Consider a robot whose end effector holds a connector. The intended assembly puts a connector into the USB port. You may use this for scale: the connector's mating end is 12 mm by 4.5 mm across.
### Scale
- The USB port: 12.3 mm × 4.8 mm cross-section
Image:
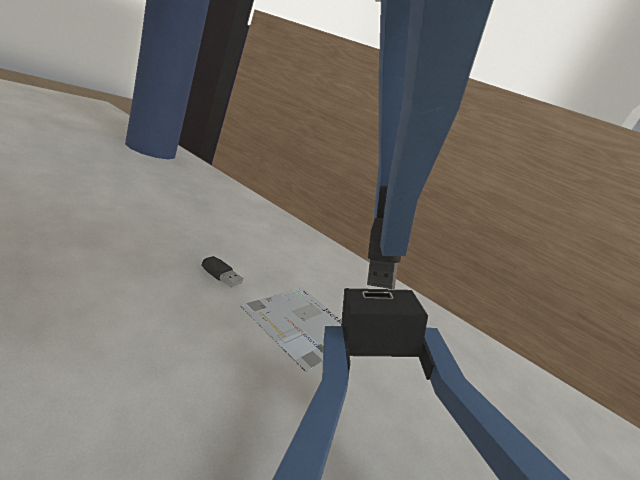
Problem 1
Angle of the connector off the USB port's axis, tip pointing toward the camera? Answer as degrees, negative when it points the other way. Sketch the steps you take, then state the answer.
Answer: Tip at [380, 286]
10 mm back along its center line: [383, 265]
If it were straight, that would be at [383, 266]
The difference has a component of 3.1 px away from the camera
At about 0.87 px/mm, that's 3.1 / 0.87 = 3.6 mm
Its tail end leans asin(3.6 / 10) = 21° that way, so its tip points toward the camera
=> 21
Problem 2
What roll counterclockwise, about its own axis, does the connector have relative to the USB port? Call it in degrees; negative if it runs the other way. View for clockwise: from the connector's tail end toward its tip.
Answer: -33
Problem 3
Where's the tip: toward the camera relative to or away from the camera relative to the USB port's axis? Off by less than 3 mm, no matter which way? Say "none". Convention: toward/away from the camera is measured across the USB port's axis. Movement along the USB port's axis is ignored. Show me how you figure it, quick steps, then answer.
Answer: Tip at [380, 286], USB port at [377, 295]
Gap along the axis ≈ 3.7 mm
Pushed straight in, it lands at [379, 294]
Its miss has a component of 1.4 px away from the camera
Scale that way ≈ 1.03 px/mm
Offset = 1.4 / 1.03 = 1.4 mm
=> none
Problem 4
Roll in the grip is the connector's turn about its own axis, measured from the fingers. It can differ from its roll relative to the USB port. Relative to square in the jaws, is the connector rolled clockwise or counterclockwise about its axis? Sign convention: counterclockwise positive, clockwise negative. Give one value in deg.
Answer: -32
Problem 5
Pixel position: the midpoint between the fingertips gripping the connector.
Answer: [388, 234]
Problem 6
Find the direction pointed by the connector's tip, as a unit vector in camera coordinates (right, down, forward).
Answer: [-0.12, 0.99, -0.01]
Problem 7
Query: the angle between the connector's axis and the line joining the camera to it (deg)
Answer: 84 deg
